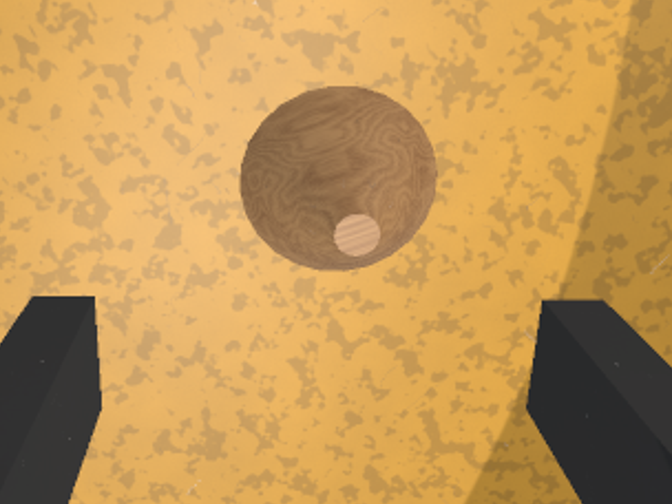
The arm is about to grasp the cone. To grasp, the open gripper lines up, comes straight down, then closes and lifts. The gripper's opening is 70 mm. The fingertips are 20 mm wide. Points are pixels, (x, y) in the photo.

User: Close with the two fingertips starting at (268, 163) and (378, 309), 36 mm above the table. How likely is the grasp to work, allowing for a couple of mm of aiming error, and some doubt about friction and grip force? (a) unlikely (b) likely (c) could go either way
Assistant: c
